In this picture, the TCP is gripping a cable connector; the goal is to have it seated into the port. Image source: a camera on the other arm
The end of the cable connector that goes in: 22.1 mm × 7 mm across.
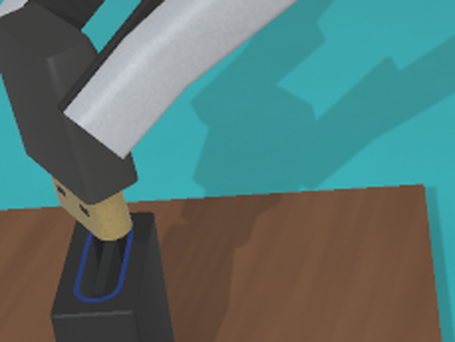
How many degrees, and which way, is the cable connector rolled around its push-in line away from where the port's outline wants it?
37° counterclockwise.

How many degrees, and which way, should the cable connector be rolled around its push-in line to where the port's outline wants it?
37° clockwise.

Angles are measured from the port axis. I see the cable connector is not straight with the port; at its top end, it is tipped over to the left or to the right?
It is tipped to the left.

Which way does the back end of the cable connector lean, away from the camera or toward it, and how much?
Away from the camera, 2 degrees.

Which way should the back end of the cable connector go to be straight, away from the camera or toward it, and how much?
Toward the camera, 2 degrees.

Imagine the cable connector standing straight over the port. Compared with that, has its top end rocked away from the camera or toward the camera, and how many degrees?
Away from the camera, 2 degrees.
